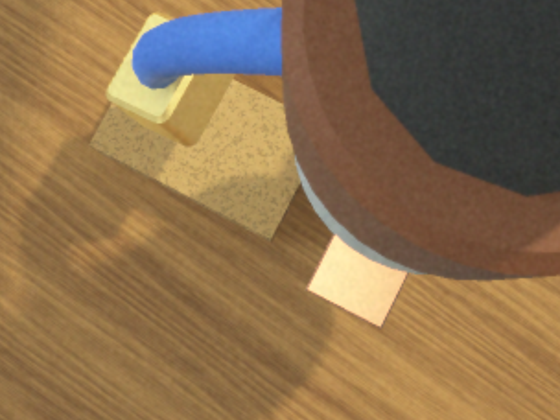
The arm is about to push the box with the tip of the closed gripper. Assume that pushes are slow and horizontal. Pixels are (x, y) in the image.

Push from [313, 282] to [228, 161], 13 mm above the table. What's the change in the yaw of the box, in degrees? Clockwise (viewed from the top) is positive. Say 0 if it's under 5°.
0
